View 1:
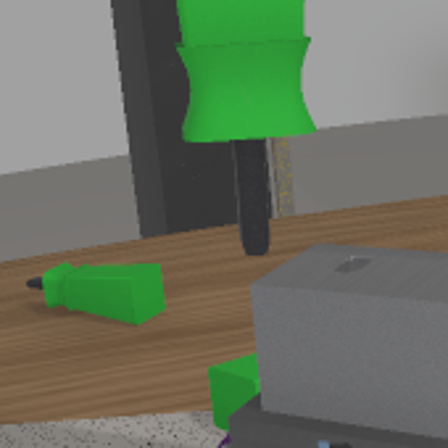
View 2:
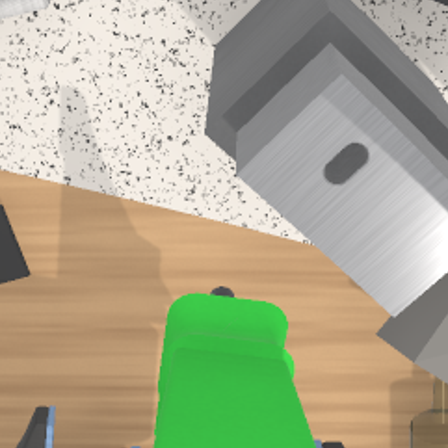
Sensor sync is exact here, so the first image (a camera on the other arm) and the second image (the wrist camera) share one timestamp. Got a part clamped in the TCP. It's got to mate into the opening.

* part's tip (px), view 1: (255,250)
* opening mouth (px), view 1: (352,264)
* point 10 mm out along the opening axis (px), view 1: (348,209)
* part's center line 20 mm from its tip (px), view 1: (246,118)
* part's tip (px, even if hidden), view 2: (219,304)
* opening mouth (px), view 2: (346,164)
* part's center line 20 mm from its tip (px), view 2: (221,362)
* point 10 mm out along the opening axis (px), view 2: (351,184)
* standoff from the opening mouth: 12 mm
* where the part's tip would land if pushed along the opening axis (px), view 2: (221,274)
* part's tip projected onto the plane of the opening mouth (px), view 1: (262,322)
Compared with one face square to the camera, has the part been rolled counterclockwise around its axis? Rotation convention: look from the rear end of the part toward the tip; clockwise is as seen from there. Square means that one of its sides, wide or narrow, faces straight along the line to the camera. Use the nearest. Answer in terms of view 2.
no
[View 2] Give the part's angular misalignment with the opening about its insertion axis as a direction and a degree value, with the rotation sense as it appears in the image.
anticlockwise 35 deg
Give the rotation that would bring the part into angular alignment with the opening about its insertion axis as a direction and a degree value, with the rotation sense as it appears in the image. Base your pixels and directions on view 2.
clockwise 35 deg
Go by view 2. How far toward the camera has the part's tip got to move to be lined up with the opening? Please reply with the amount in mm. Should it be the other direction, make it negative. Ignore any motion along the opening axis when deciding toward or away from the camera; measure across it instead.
19
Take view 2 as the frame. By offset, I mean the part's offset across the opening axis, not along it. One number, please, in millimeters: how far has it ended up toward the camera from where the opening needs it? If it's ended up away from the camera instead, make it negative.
-19 mm
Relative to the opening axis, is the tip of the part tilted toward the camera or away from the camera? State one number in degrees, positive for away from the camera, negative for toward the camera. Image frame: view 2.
1
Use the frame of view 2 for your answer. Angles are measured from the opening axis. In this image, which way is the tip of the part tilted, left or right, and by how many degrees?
Left, 2 degrees
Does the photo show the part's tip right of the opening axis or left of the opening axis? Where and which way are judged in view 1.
left
